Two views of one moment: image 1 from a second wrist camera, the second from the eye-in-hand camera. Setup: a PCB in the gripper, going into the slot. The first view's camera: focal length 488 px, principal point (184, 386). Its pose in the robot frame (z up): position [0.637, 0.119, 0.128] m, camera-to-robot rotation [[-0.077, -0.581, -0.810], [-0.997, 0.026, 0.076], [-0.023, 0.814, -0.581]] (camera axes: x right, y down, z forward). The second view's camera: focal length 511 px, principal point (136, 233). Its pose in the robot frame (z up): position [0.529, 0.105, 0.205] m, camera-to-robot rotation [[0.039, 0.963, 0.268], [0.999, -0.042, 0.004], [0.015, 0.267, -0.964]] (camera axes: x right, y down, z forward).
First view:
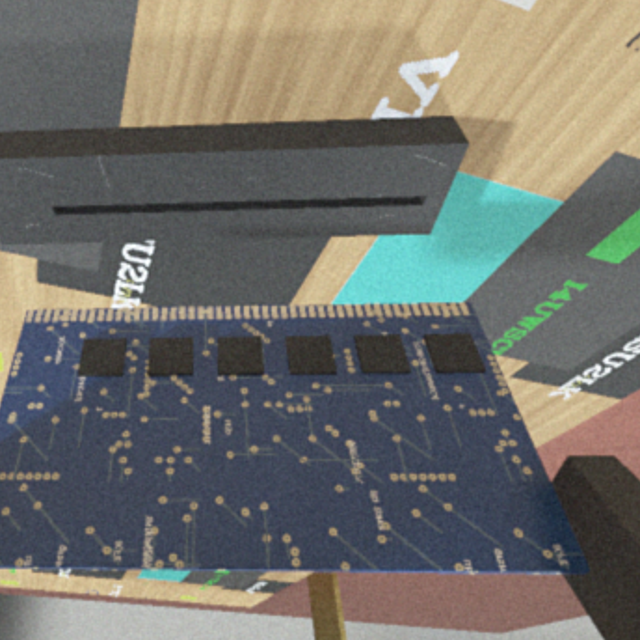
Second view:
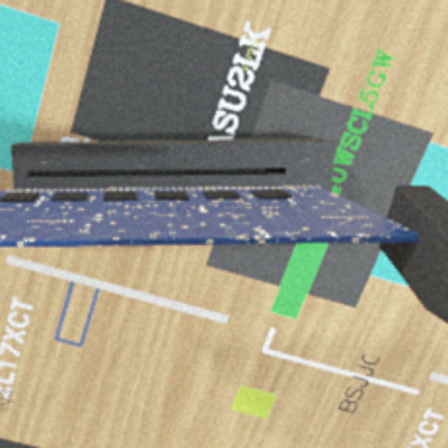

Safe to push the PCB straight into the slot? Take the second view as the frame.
Yes. It's lined up and straight, so push it straight in.
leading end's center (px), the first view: (243, 307)
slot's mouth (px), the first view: (235, 205)
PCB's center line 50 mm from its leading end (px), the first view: (258, 530)
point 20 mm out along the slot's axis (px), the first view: (238, 255)
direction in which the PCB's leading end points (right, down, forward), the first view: [0.02, -0.81, 0.58]
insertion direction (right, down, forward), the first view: [0.02, -0.81, 0.58]
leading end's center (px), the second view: (162, 190)
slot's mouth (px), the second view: (156, 172)
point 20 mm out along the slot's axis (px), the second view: (159, 181)
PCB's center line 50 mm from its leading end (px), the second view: (176, 233)
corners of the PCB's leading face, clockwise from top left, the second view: (11, 189), (311, 185), (311, 191), (11, 194)
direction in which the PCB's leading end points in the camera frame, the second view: [-0.01, -0.27, 0.96]
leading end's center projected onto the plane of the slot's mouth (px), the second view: (155, 172)
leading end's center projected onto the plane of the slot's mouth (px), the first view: (236, 206)
